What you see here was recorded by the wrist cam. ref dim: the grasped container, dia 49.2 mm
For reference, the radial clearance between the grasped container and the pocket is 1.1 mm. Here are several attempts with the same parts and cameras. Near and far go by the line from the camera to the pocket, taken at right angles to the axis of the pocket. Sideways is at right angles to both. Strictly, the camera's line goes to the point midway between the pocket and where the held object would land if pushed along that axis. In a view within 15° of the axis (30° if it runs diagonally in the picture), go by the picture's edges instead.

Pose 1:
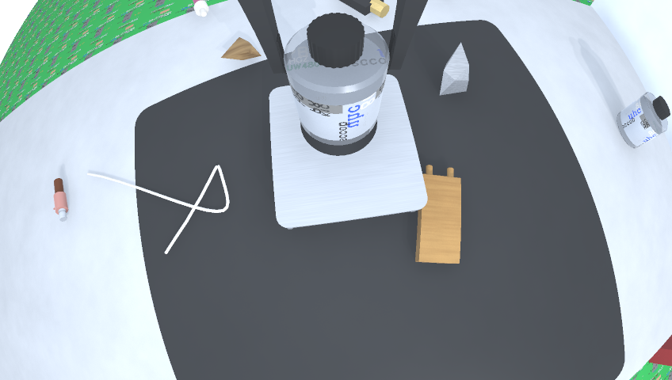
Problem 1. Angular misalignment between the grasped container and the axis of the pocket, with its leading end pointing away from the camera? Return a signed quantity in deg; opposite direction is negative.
0
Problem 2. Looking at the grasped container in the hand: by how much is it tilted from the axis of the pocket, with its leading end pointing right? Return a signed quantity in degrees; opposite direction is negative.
0
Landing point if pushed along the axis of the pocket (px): (338,120)
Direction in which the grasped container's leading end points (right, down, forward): [0.02, 0.27, 0.96]

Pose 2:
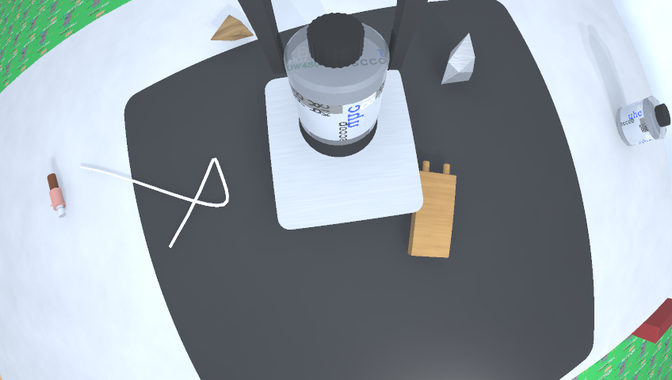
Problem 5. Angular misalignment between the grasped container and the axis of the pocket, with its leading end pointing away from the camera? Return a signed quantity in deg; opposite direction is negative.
-12
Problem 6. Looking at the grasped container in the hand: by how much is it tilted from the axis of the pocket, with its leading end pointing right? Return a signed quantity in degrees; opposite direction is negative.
3
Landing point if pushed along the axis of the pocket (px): (338,114)
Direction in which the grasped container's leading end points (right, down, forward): [0.02, 0.27, 0.96]

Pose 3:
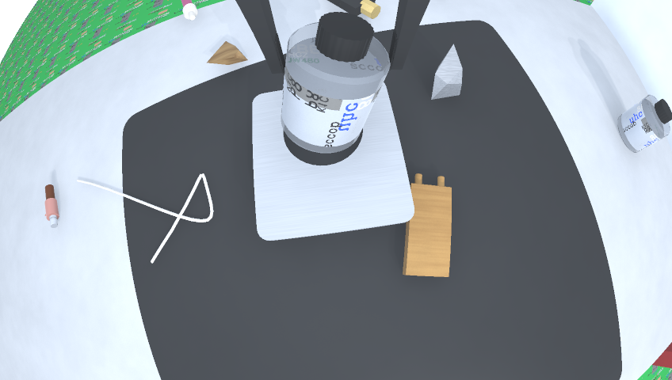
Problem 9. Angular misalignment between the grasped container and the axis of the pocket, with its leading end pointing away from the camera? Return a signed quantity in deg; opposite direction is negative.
-9
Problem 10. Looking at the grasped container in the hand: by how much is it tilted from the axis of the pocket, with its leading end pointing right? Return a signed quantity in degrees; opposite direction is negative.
-14
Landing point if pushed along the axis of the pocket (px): (322,127)
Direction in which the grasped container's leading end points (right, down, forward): [-0.20, 0.43, 0.88]

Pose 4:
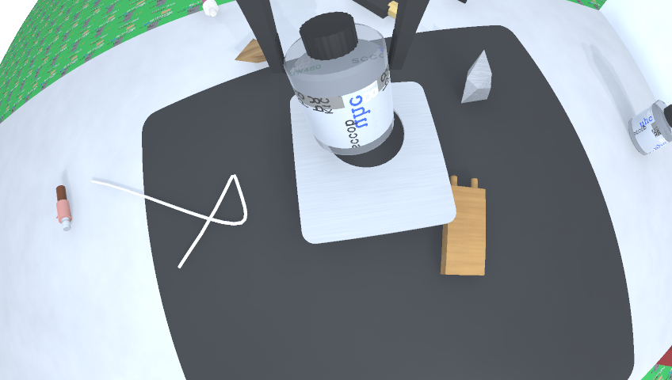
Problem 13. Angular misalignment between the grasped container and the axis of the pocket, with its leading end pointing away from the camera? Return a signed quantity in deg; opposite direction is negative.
-13
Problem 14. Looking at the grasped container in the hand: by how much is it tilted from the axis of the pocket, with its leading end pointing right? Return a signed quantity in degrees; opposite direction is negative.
13
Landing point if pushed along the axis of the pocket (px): (353,131)
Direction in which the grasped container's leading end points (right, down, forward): [0.22, 0.48, 0.85]

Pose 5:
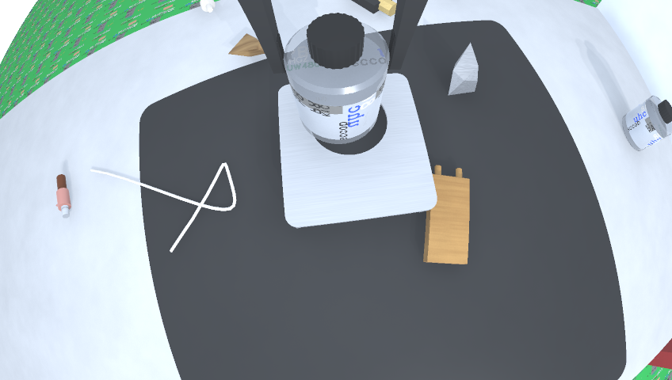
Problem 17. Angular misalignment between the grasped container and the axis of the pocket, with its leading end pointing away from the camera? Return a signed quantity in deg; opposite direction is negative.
1
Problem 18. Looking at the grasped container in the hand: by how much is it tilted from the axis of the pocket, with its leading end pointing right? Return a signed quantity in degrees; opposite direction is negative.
0
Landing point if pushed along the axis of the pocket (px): (339,117)
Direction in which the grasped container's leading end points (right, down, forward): [0.03, 0.24, 0.97]

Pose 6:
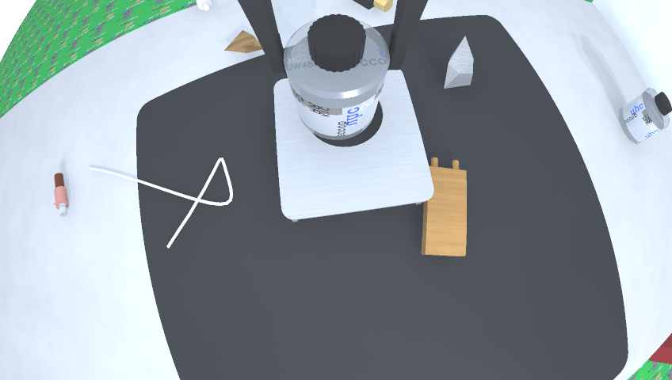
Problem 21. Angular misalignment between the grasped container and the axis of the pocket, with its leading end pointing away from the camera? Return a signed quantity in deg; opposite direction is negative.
6
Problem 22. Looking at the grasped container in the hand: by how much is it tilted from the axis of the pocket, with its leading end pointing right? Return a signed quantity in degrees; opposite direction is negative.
-1
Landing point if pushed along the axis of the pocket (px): (336,111)
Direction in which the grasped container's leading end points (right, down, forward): [0.00, 0.16, 0.99]

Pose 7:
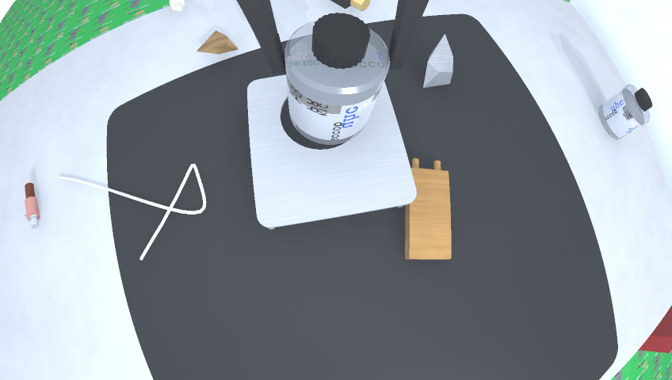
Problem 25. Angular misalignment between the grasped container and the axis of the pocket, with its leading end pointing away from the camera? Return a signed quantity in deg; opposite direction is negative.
1
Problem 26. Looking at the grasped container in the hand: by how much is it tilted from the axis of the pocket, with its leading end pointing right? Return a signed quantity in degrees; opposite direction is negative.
-3
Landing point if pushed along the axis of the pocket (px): (328,111)
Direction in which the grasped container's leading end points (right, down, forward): [-0.10, 0.26, 0.96]

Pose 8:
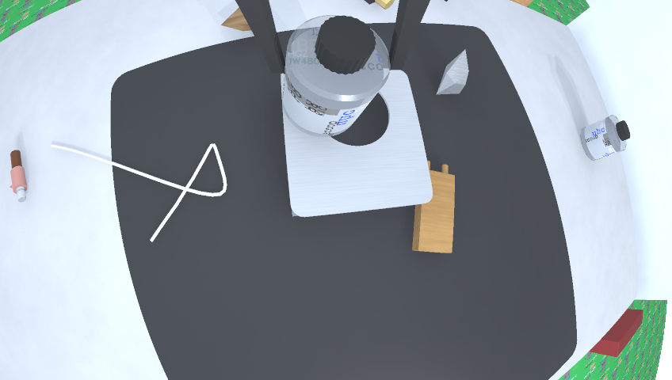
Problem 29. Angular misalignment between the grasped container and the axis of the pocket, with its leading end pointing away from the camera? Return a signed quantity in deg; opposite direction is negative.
4
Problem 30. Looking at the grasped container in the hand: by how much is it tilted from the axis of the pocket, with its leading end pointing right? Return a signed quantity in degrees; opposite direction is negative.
-2
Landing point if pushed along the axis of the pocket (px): (319,104)
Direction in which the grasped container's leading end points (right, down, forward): [-0.21, 0.12, 0.97]
